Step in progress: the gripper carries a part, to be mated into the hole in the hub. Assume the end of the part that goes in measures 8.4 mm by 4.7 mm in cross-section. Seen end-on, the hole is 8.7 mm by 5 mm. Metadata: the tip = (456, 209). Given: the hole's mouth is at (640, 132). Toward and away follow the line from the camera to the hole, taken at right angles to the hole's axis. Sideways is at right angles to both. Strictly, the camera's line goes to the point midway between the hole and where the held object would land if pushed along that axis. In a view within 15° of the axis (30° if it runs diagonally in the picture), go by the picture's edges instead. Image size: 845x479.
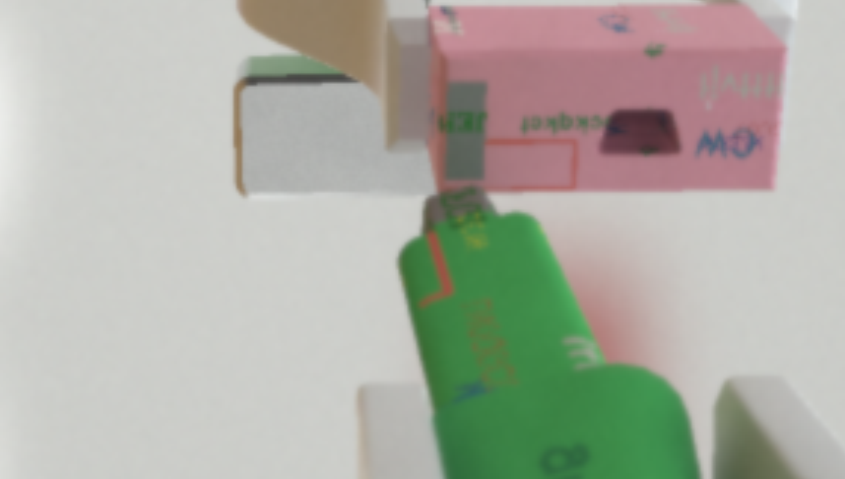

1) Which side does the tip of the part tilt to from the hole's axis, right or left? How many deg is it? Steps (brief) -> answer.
Tip at (456, 209)
30 mm back along its center line: (506, 351)
If it were straight, that would be at (490, 359)
The difference has a component of 17.6 px right
At about 11.94 px/mm, that's 17.6 / 11.94 = 1.5 mm
Its back end leans asin(1.5 / 30) = 3° that way, so its tip points left
So: left, 3 degrees
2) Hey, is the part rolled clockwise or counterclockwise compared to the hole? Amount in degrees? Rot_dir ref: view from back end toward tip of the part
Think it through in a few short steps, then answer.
Across its tip, its midline runs from (417, 220) to (495, 199)
Matched to the hole, that would run from (415, 210) to (496, 208)
So it's rolled about 14° counterclockwise
So: counterclockwise, 14 degrees
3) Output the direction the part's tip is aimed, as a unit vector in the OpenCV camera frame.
[-0.08, -0.27, 0.96]
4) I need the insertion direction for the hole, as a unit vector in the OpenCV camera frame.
[-0.04, -0.29, 0.96]
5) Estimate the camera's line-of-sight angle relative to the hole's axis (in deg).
25 degrees
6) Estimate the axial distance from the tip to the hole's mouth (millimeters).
1.7 mm
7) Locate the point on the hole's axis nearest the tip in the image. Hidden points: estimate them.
(644, 138)
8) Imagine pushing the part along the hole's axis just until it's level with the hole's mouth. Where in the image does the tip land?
(454, 203)
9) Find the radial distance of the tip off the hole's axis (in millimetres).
20.4 mm
